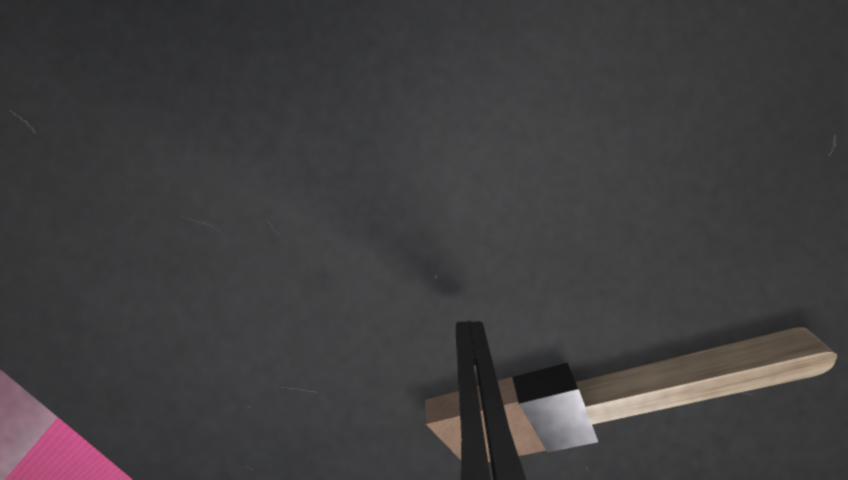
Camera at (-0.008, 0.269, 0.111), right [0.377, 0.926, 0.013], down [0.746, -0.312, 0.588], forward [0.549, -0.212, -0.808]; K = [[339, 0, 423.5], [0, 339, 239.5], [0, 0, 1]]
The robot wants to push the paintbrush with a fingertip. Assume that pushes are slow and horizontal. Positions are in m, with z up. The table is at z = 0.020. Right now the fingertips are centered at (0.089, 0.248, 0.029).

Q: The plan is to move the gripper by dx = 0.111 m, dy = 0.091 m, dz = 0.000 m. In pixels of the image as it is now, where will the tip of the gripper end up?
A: (715, 414)

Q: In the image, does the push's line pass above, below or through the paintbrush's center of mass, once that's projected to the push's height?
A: Above it

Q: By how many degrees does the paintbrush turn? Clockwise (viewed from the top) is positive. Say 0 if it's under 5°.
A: 26
